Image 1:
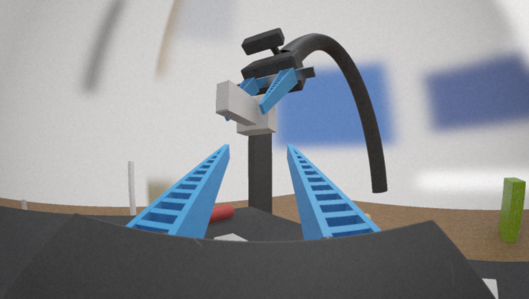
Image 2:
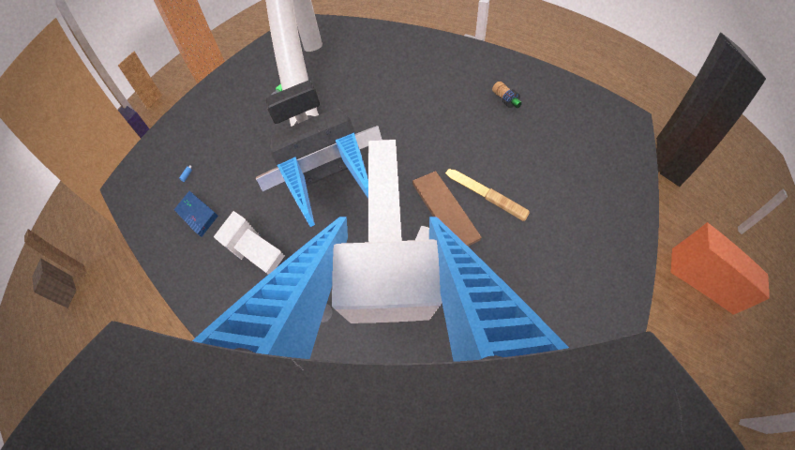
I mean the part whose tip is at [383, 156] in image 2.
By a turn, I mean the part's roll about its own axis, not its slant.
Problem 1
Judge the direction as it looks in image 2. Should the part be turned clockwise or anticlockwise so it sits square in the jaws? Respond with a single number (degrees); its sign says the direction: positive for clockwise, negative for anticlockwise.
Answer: 0
